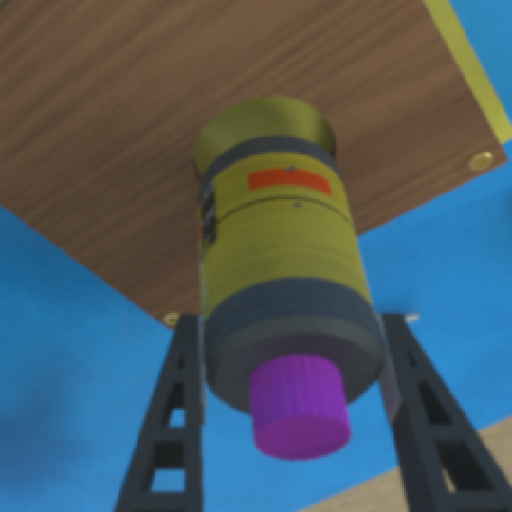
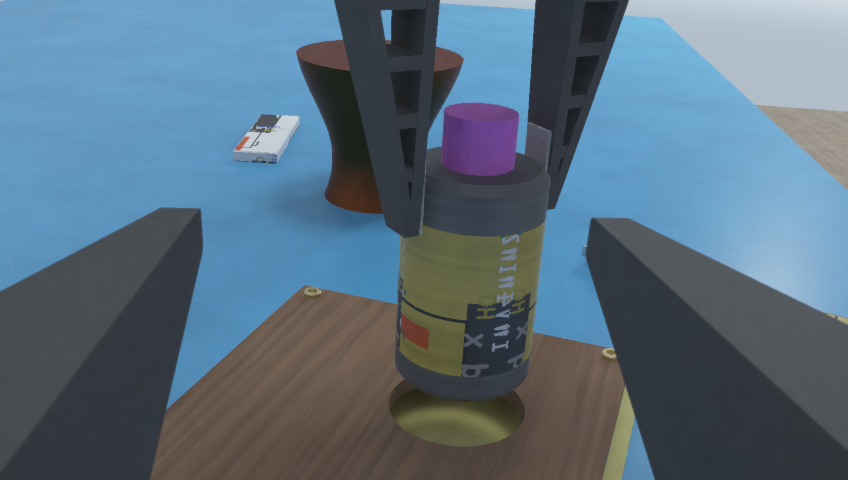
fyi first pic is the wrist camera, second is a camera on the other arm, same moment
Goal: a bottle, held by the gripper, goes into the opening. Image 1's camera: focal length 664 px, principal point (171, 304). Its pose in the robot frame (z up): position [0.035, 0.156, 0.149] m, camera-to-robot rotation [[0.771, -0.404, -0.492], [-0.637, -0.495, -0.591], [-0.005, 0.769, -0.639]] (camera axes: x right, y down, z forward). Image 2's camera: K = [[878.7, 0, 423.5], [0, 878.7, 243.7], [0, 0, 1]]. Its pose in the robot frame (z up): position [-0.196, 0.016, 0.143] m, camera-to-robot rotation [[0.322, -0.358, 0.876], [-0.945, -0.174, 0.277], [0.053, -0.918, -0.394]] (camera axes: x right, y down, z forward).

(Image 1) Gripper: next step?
It's lined up and straight, so guide it straight in.
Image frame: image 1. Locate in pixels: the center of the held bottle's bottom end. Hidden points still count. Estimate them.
(268, 188)
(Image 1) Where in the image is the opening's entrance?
(264, 158)
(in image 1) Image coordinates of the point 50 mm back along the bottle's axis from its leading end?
(292, 364)
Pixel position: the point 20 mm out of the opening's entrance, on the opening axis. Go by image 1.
(271, 213)
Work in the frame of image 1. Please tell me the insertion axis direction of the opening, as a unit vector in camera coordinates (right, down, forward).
[0.00, -0.77, 0.64]
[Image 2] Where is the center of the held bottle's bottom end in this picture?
(461, 369)
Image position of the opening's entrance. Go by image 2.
(456, 405)
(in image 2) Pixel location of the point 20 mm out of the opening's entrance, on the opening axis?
(462, 336)
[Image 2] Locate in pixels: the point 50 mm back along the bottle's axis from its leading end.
(476, 178)
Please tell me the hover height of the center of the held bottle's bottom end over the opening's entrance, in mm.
10.8 mm
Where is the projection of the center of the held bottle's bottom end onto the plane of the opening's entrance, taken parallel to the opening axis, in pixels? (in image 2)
(458, 405)
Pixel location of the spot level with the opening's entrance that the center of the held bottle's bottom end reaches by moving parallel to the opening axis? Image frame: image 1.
(264, 159)
